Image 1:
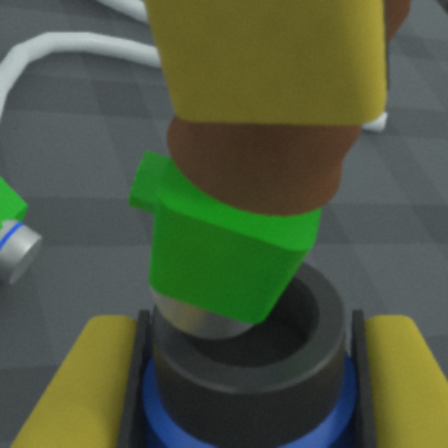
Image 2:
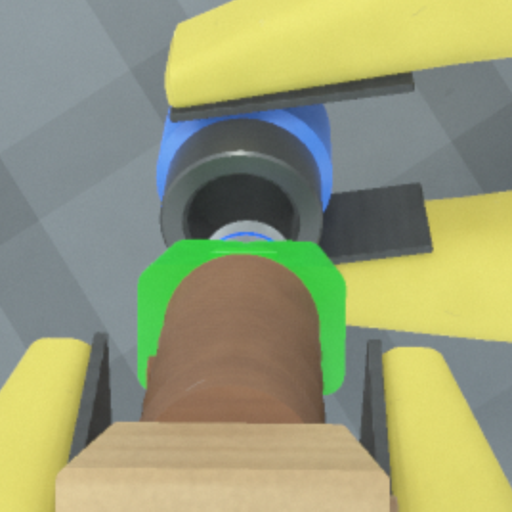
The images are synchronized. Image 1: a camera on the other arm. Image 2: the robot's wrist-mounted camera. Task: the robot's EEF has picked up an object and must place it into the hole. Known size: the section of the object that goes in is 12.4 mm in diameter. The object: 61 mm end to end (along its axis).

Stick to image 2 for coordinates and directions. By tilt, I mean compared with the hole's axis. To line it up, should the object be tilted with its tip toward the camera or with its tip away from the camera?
Tilt it 16° with its tip toward the camera.
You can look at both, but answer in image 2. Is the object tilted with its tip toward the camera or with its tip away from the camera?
It's tilted 16° with its tip away from the camera.
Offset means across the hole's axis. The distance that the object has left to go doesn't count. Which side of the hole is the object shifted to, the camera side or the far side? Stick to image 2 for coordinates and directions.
The far side, 4.5 mm.
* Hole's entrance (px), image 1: (249, 313)
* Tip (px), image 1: (205, 295)
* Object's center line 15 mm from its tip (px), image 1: (241, 190)
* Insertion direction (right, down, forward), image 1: [0.00, 0.90, 0.43]
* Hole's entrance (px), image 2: (241, 223)
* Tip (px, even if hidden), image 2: (247, 265)
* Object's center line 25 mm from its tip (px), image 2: (239, 349)
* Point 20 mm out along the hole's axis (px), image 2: (233, 325)
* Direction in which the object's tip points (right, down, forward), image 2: [-0.02, -0.10, 1.00]
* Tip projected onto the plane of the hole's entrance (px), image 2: (248, 252)
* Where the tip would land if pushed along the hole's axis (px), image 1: (206, 314)
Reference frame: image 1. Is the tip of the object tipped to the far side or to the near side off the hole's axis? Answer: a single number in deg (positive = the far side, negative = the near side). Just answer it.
4
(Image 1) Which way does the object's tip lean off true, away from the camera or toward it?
Away
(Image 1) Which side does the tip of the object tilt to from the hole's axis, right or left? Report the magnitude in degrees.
16° left
